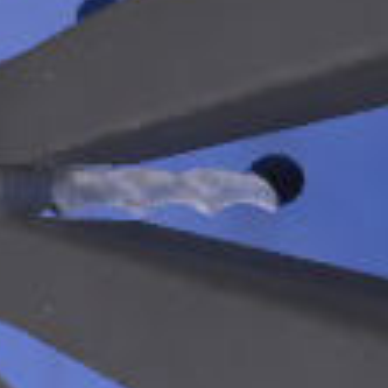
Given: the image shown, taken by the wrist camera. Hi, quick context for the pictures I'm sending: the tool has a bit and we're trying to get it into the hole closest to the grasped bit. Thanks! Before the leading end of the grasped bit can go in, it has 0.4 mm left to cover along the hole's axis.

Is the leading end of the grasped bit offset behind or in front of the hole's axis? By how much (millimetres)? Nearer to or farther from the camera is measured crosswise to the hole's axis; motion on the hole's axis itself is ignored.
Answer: 1.1 mm behind

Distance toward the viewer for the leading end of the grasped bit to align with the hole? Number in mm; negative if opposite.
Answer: 1.1

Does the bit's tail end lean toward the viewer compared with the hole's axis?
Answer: No

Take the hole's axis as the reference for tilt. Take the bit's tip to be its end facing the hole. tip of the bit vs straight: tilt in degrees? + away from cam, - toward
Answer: -8.3°
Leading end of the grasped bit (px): (261, 192)
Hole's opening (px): (274, 180)
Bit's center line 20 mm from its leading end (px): (158, 192)
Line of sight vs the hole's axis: 19.1°
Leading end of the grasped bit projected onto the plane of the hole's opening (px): (263, 192)
